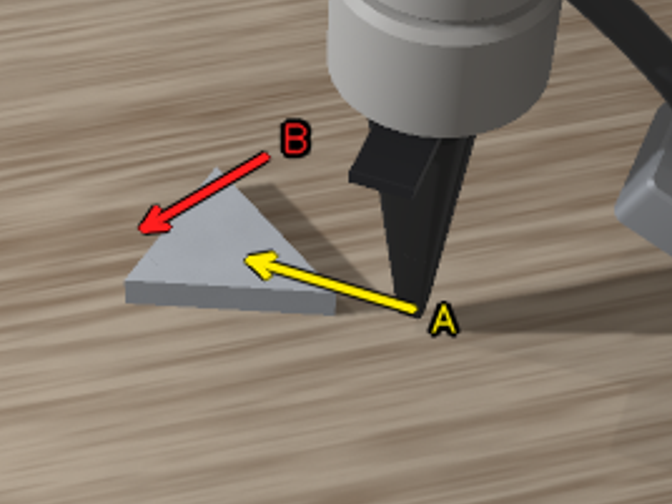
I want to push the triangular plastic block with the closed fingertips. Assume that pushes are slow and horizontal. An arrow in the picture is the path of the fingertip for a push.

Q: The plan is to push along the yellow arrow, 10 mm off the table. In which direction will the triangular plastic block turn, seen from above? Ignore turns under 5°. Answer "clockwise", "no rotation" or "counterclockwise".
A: clockwise
